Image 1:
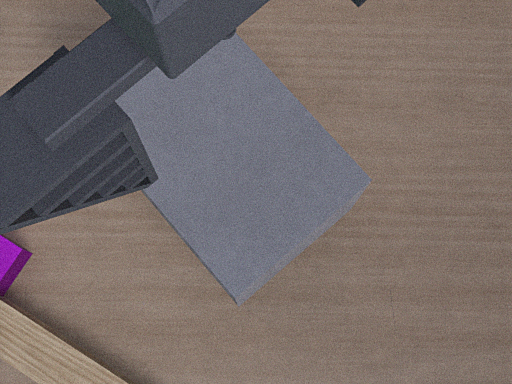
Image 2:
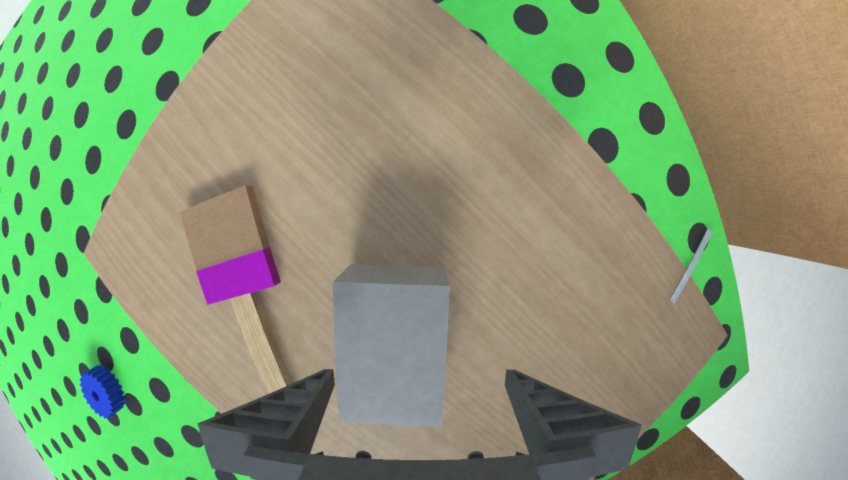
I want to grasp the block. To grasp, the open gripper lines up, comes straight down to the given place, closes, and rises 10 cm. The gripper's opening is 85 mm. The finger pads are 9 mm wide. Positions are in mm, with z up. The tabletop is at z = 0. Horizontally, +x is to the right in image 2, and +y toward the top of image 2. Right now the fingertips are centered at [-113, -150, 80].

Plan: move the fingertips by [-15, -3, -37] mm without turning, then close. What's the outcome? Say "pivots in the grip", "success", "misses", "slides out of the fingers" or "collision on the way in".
success

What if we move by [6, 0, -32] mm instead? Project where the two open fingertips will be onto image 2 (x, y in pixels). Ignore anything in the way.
[355, 352] and [503, 352]

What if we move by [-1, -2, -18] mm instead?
[339, 365] and [496, 366]

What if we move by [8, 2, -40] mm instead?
[361, 343] and [504, 343]
